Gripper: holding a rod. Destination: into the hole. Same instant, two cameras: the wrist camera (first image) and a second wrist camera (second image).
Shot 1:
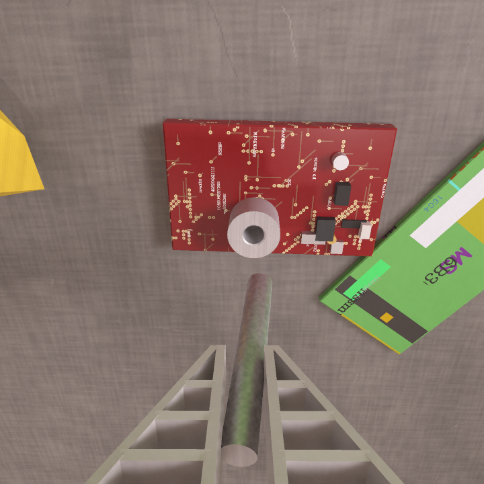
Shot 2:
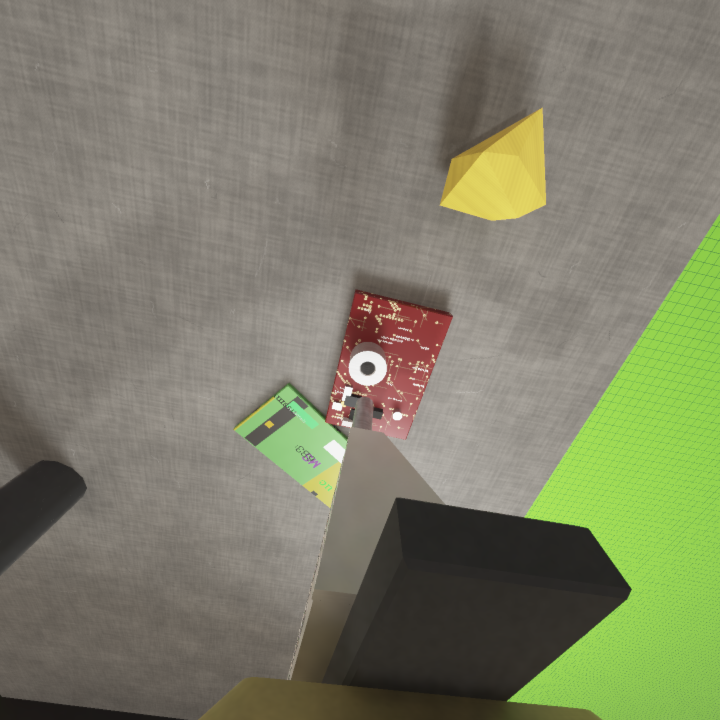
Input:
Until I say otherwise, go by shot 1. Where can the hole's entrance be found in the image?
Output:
(253, 235)
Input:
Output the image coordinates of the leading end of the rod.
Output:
(260, 283)
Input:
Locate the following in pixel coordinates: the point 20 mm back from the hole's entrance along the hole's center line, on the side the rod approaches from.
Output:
(253, 259)
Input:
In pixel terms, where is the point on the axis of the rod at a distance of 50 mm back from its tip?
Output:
(243, 409)
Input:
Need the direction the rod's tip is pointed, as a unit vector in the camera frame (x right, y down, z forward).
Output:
[0.12, -0.53, 0.84]
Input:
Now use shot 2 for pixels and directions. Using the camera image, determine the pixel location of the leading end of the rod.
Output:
(364, 404)
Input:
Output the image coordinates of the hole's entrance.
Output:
(367, 368)
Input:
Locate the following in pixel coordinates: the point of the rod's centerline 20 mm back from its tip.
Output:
(361, 426)
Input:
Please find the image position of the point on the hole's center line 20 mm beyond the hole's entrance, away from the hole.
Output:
(367, 385)
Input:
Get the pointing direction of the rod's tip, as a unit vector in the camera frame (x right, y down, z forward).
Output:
[0.08, -0.33, 0.94]
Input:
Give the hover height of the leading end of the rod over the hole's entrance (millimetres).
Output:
34.5 mm
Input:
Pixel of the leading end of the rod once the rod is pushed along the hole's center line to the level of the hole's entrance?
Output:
(365, 372)
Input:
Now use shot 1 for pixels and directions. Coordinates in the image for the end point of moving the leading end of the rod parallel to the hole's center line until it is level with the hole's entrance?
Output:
(260, 236)
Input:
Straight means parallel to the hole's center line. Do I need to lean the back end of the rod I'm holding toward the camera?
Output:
Yes.
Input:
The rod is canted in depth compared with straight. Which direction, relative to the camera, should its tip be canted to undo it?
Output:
Away from the camera
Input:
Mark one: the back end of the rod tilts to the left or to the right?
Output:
left
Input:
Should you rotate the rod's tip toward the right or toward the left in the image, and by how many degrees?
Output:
Toward the left, 4°
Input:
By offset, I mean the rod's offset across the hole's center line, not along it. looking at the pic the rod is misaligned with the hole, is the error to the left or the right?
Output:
to the right
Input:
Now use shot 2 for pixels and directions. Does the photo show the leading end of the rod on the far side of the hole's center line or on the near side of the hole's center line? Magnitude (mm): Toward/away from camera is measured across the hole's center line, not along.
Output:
Far side, 2.5 mm
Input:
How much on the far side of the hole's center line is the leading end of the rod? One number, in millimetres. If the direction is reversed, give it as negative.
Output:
2.5
